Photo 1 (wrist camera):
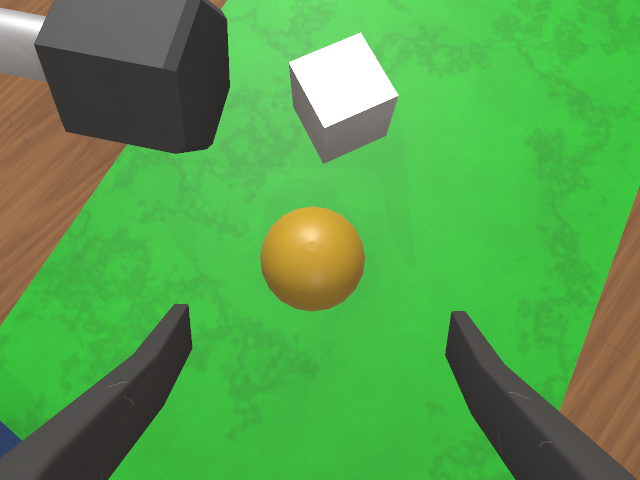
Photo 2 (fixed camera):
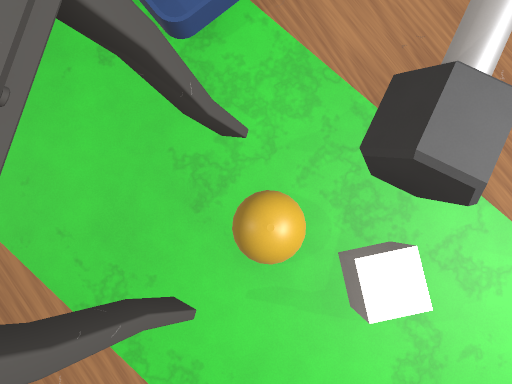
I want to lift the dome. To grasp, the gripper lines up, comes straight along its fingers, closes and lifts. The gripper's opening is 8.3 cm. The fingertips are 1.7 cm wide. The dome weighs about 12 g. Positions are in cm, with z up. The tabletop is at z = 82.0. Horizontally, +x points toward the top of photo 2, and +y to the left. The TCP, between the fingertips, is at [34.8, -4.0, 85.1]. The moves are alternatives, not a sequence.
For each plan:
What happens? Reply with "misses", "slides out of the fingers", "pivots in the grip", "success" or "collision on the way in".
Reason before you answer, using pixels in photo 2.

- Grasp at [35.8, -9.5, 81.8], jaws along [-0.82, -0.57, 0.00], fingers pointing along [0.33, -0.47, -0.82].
Open fingertips: [270, 144] and [352, 259]
Their height above the table: -0.2 cm
Way in: a finger hits the cube at [358, 286].
Answer: collision on the way in

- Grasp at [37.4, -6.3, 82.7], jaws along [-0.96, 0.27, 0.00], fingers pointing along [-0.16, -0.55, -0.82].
Open fingertips: [236, 244] and [275, 104]
Their height above the table: 0.7 cm
Way in: a finger hits the dome at [244, 248].
Answer: collision on the way in
